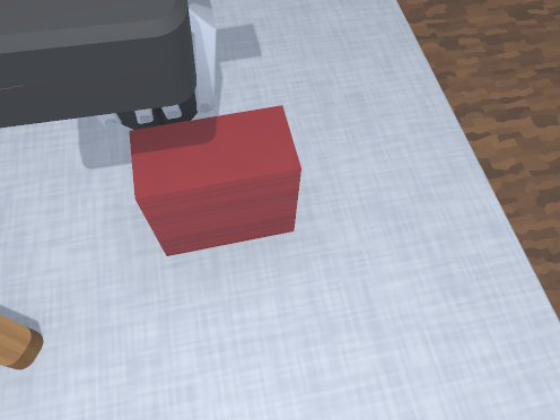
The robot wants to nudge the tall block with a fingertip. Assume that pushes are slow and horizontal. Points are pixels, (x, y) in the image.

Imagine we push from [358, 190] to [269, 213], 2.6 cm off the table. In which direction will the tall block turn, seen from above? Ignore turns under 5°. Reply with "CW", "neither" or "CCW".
CW

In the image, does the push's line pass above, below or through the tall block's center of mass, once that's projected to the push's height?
Below it

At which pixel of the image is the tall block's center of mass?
[220, 186]

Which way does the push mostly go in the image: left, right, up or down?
left
